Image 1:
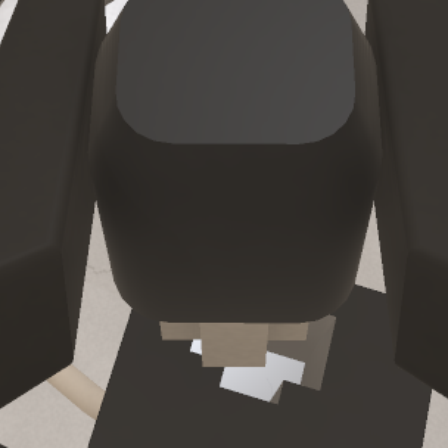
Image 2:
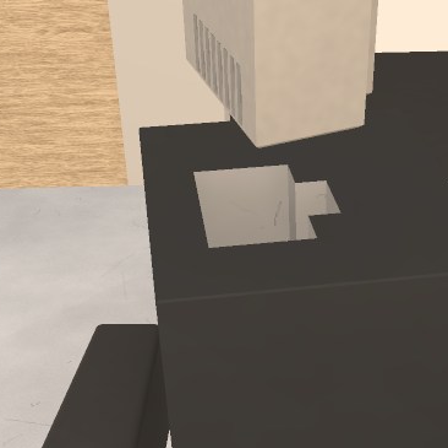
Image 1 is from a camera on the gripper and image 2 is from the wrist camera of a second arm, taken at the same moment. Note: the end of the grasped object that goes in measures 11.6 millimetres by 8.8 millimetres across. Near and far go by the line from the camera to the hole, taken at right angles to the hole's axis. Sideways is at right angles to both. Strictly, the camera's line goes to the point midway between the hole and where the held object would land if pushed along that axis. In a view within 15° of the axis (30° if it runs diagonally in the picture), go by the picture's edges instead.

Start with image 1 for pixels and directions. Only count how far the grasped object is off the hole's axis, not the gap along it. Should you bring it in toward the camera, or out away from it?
Out away from it

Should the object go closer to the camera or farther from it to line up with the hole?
Farther

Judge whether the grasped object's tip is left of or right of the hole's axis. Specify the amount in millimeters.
3.5 mm left

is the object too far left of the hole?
yes

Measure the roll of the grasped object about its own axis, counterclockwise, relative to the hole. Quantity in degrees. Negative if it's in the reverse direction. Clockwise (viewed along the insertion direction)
+14.4

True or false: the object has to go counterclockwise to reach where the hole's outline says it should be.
False.

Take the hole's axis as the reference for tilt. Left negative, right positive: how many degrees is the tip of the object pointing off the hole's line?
7.8°

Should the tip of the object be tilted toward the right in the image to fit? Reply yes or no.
no
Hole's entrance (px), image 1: [264, 333]
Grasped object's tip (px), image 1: [234, 301]
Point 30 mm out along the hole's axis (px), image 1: [334, 202]
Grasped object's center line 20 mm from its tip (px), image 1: [234, 198]
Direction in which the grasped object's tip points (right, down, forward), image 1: [-0.01, 0.56, 0.83]
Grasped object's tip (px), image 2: [271, 94]
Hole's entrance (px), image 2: [251, 203]
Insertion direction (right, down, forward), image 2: [0.01, 0.82, 0.57]
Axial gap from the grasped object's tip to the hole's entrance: 8.7 mm
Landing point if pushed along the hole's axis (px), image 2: [275, 226]
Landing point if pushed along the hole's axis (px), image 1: [220, 332]
